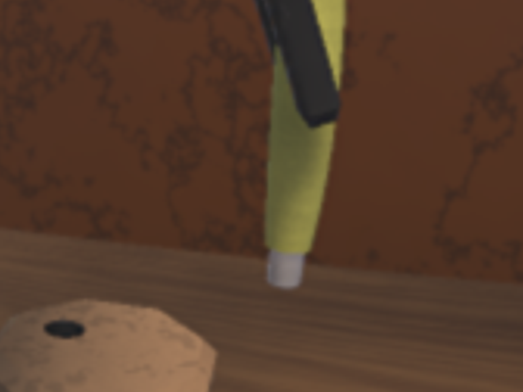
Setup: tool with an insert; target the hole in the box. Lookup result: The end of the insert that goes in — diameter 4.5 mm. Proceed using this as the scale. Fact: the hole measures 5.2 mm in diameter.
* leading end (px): (283, 281)
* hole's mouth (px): (64, 328)
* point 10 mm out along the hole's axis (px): (68, 260)
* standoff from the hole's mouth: 9 mm
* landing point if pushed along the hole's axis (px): (274, 339)
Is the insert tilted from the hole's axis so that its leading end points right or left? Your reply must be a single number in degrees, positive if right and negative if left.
0
